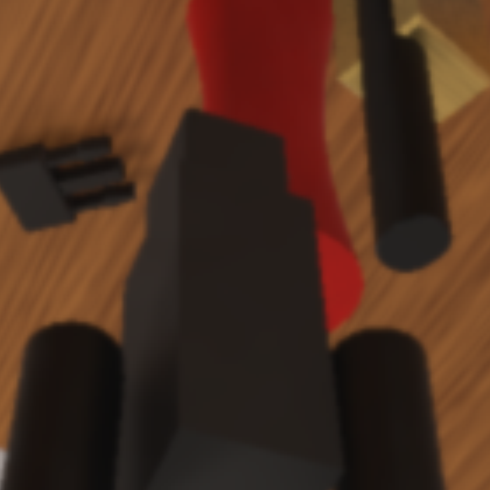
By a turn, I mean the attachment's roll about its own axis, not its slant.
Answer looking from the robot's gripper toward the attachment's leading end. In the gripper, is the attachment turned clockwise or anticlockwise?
Clockwise
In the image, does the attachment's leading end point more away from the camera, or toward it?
Away
